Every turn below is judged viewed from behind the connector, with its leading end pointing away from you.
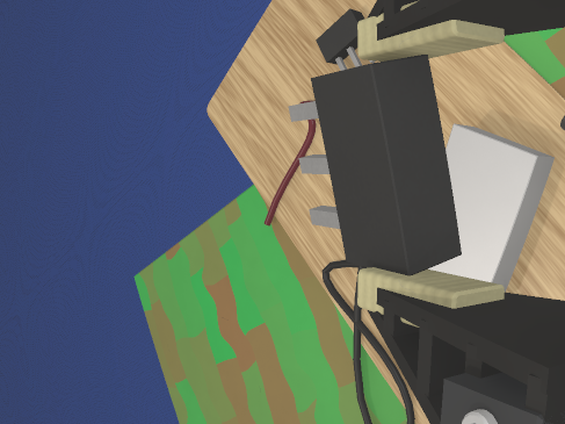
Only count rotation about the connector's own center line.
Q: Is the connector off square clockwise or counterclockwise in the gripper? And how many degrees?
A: counterclockwise, 12.9°
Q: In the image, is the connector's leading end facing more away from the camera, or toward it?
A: away
